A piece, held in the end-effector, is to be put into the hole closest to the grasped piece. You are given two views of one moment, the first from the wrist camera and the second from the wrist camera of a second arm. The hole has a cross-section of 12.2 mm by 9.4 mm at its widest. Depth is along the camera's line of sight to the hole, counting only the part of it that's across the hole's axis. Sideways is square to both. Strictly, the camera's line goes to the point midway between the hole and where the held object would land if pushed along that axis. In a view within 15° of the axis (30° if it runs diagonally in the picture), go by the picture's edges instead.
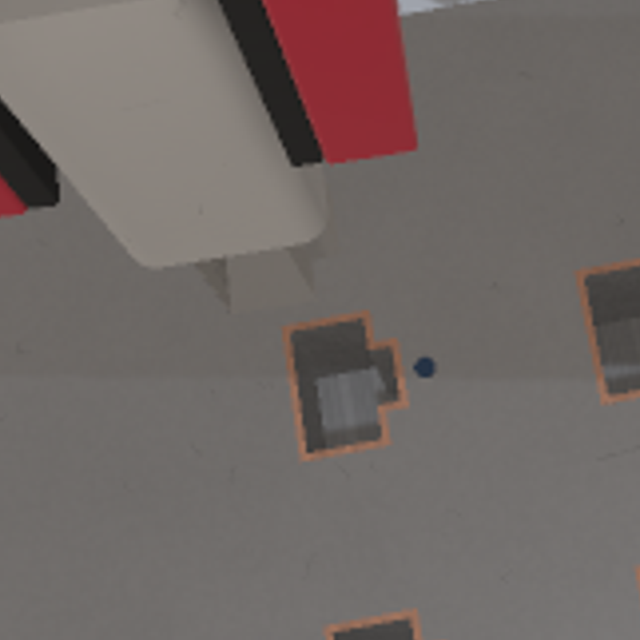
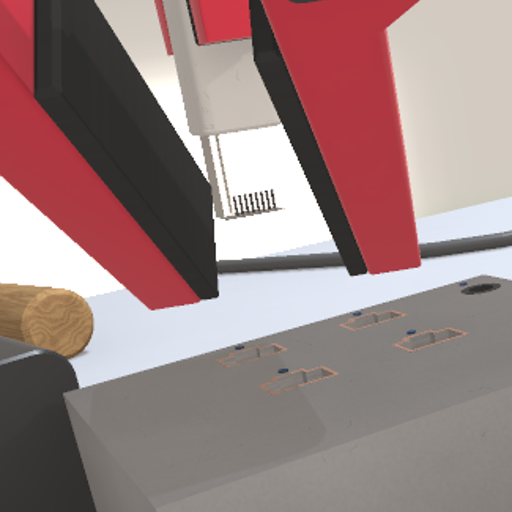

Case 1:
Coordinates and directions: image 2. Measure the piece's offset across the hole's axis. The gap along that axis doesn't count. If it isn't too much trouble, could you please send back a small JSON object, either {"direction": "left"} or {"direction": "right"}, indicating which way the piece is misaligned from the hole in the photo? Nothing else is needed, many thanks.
{"direction": "left"}

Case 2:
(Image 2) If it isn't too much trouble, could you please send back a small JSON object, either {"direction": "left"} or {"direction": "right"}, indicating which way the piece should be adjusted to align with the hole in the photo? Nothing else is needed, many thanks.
{"direction": "right"}

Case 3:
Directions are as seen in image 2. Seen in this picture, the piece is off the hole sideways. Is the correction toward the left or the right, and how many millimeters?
Toward the right, 1.8 mm

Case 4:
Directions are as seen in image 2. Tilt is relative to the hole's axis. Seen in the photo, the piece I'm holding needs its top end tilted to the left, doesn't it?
Yes

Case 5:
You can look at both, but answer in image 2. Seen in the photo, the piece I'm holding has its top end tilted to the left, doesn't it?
No

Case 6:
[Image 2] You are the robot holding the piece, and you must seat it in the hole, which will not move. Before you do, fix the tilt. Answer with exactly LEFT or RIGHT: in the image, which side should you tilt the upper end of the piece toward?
LEFT
